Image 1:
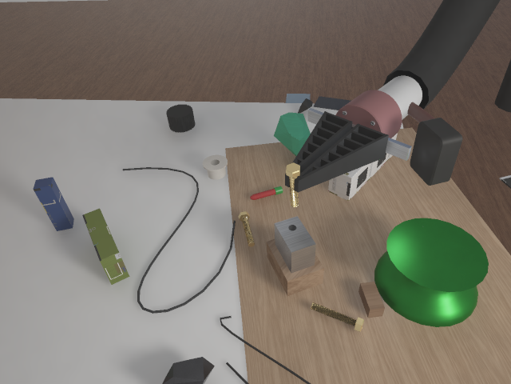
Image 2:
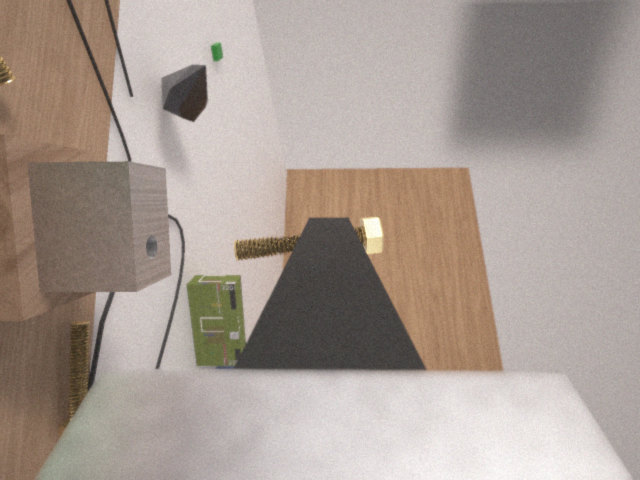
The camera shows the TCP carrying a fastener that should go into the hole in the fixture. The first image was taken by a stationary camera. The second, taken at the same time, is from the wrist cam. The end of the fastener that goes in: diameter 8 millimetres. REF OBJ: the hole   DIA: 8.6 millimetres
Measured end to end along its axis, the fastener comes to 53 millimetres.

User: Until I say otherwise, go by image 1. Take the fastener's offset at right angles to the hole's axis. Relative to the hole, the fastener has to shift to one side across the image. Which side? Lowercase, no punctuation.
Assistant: left

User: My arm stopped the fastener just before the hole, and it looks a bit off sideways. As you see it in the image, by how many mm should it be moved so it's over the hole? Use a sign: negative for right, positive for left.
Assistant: +1.7 mm

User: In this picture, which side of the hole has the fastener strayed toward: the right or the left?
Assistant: It has strayed toward the right.

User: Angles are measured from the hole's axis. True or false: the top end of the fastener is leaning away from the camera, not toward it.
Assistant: False

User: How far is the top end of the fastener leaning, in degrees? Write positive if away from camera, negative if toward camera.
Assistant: -7°

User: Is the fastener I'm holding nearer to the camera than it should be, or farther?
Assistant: It's farther than it should be.

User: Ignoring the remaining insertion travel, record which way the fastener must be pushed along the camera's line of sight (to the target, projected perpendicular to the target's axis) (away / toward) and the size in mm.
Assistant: Toward, 2.0 mm

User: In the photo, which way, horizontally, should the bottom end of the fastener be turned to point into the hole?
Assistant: Left

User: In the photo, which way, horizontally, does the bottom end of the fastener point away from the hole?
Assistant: Right

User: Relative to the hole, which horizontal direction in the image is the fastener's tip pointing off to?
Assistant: Right
